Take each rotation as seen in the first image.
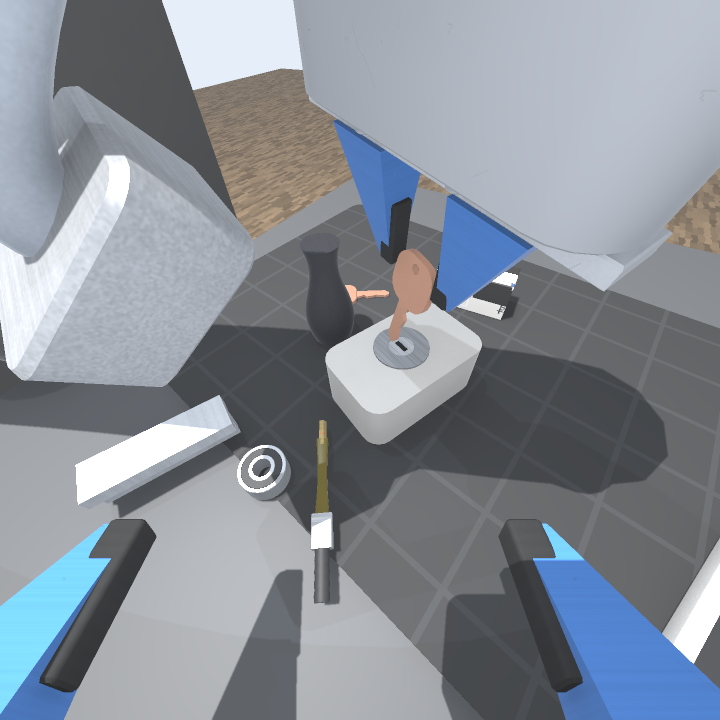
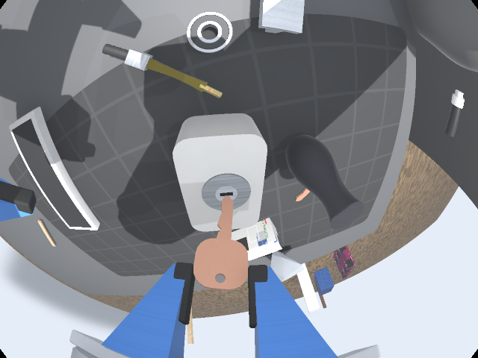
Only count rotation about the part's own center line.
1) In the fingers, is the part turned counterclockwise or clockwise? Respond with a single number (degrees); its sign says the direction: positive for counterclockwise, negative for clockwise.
-7
